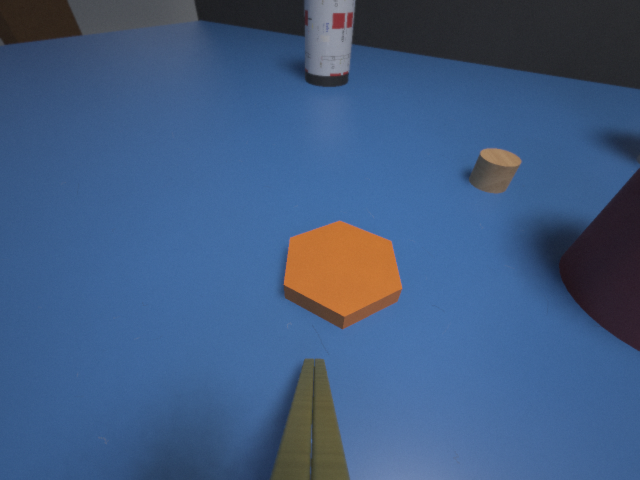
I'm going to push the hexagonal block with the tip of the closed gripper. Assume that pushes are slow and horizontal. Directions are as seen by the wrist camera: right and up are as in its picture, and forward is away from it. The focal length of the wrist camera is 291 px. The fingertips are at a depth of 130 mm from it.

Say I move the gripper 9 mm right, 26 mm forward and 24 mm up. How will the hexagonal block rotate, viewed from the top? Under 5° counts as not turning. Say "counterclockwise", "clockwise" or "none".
none

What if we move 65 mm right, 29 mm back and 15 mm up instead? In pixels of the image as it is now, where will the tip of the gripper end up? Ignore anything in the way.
(499, 356)

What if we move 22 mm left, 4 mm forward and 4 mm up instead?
(266, 350)

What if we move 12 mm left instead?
(287, 364)

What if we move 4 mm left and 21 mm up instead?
(305, 317)

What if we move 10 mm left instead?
(290, 364)
